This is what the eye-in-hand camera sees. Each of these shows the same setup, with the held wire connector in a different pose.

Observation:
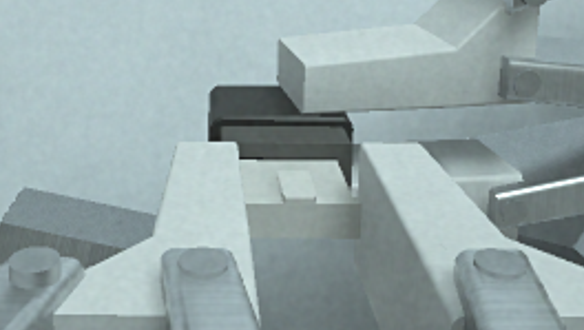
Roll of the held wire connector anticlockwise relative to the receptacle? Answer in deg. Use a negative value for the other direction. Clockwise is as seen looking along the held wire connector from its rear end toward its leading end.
0
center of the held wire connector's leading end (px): (286, 173)
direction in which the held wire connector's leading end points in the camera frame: [-0.02, -0.20, 0.98]

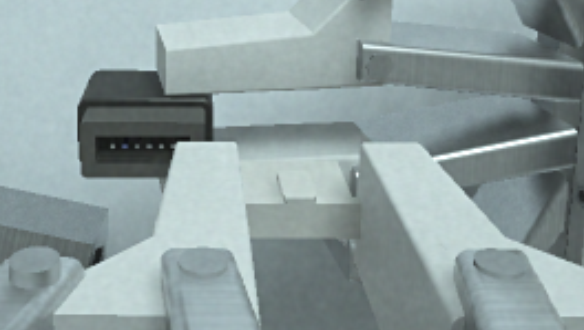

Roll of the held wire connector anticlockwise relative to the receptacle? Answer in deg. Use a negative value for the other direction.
0
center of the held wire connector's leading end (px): (286, 173)
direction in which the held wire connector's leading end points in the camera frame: [-0.02, -0.20, 0.98]

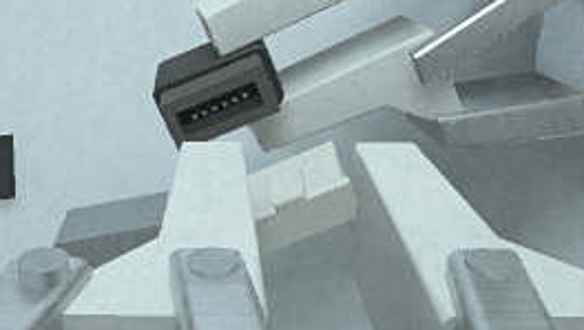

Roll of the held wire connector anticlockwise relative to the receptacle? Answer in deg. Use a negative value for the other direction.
+2
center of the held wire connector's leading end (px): (291, 171)
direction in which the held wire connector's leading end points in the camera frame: [0.04, -0.23, 0.97]
